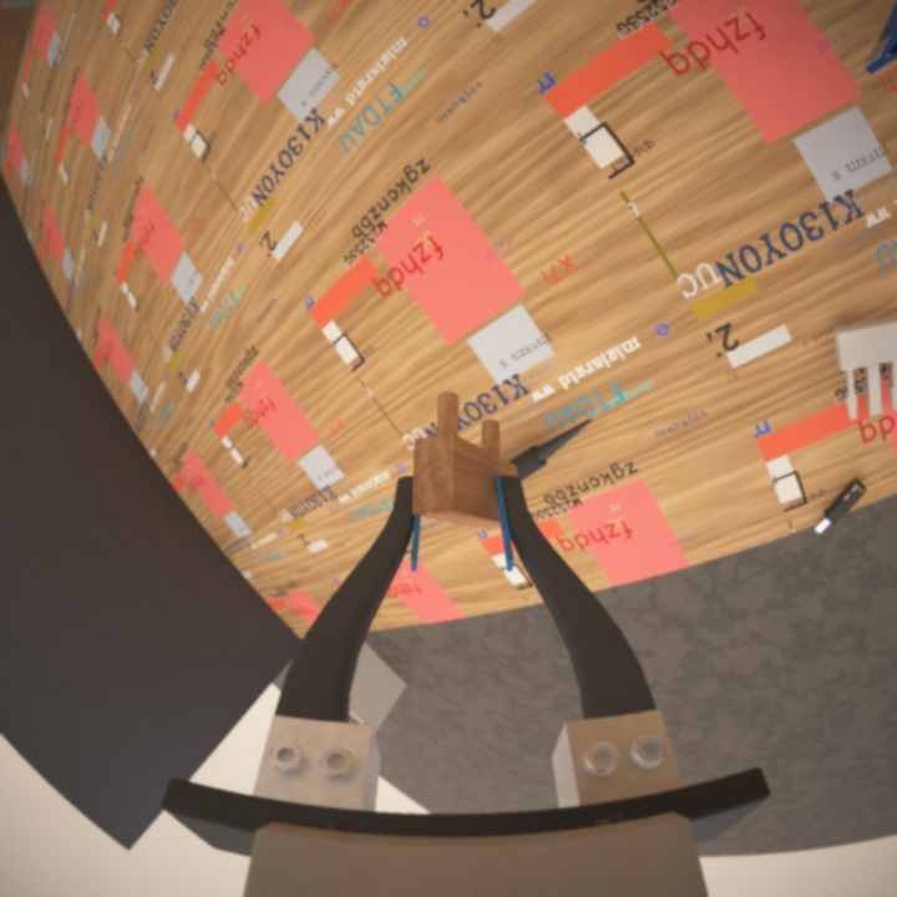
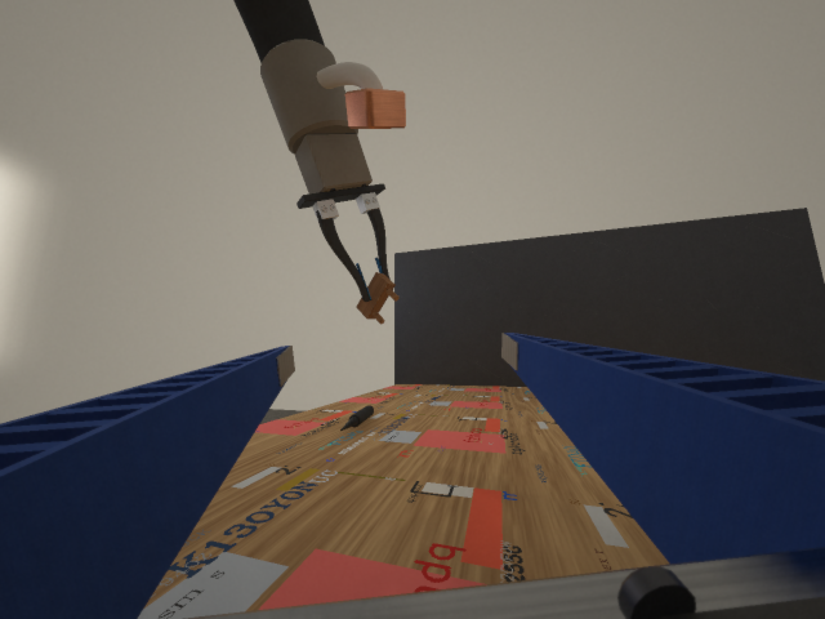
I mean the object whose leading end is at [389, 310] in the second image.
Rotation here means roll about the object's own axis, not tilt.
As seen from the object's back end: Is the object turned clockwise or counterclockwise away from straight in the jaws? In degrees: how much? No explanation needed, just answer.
30 degrees counterclockwise
